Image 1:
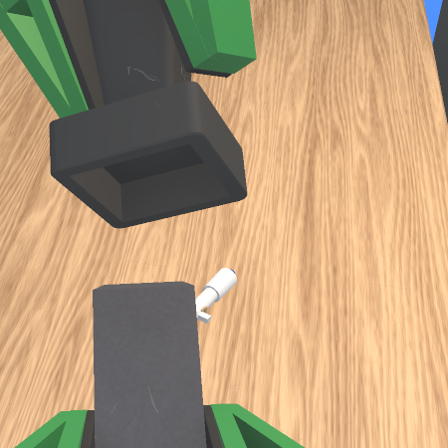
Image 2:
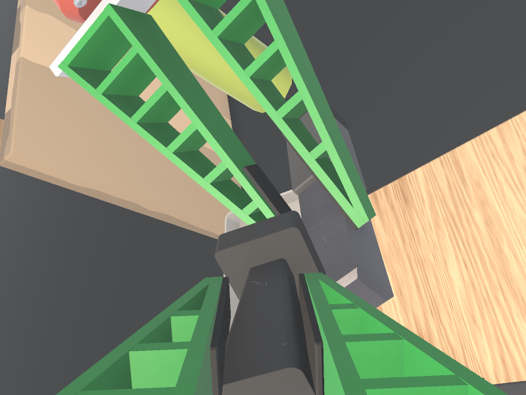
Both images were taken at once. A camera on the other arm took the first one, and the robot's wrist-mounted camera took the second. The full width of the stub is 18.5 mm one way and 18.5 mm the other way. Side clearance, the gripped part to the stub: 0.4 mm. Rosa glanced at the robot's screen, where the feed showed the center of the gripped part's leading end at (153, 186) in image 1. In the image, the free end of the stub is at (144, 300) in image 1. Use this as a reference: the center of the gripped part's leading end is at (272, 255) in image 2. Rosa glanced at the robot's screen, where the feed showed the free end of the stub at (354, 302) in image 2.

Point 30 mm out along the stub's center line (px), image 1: (138, 170)
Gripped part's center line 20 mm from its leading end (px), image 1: (145, 77)
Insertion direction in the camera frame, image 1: [0.04, 0.90, -0.44]
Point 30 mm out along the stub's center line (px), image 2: (372, 383)
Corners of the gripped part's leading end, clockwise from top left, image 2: (216, 235), (296, 208), (327, 274), (250, 298)
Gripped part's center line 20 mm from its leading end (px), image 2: (270, 301)
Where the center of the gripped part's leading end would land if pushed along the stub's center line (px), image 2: (272, 249)
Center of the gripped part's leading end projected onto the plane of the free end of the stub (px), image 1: (153, 201)
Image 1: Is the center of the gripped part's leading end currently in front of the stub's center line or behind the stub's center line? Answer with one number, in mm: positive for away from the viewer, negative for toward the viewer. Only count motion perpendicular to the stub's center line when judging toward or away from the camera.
-35
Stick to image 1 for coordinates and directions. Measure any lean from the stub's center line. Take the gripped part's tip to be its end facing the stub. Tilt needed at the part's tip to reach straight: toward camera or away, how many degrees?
Toward, 7°
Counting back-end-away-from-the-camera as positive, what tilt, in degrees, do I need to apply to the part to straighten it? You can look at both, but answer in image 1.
7 degrees
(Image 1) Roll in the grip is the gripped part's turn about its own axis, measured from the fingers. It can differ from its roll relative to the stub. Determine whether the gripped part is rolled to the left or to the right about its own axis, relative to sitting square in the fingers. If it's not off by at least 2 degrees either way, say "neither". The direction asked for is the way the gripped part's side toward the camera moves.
Right
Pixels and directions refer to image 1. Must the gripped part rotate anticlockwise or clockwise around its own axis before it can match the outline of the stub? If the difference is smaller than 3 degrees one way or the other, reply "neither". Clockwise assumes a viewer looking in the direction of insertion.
Anticlockwise
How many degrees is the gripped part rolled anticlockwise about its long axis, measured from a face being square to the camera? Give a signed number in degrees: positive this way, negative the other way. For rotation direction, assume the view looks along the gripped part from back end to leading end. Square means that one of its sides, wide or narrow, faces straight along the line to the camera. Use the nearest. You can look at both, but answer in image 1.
-21
